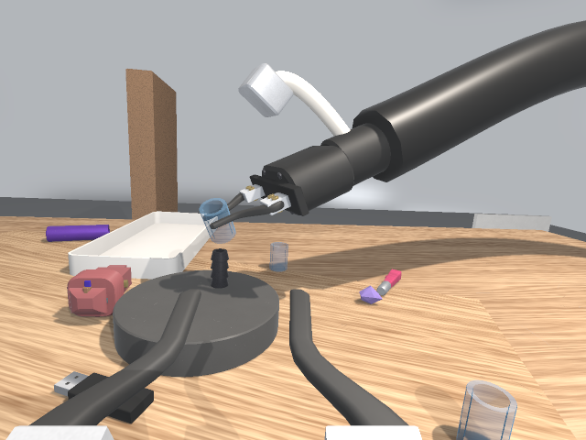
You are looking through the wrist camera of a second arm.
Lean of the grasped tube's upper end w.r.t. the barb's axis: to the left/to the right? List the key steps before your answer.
Bottom at (223, 234)
20 mm back along its center line: (216, 216)
If it were straight, that would be at (223, 210)
The difference has a component of 7.0 px to the left
At about 1.32 px/mm, that's 7.0 / 1.32 = 5.3 mm
Its upper end leans asin(5.3 / 20) = 15° that way, so its bottom points to the right
Answer: left
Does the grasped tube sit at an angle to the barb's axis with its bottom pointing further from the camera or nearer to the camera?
further
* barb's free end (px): (220, 250)
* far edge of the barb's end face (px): (220, 248)
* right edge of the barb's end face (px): (227, 250)
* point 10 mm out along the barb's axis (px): (220, 238)
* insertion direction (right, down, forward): [-0.06, 0.98, 0.20]
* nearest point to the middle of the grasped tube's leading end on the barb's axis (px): (220, 233)
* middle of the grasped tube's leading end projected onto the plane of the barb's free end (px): (223, 251)
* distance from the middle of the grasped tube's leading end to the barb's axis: 3.4 mm
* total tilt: 33 deg
